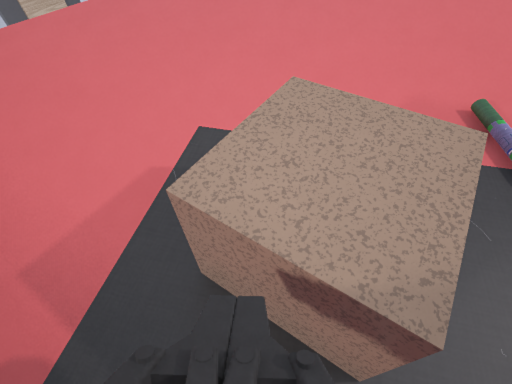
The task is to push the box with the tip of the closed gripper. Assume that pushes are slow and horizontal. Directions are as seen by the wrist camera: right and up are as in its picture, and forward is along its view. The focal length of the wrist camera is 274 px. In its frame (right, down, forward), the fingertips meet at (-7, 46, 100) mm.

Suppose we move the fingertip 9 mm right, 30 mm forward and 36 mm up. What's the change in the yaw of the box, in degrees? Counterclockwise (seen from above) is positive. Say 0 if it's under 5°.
-10

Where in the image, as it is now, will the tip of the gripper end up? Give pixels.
(260, 212)

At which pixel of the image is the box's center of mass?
(323, 213)

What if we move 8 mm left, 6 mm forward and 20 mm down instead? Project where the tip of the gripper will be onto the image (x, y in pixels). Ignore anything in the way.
(217, 364)
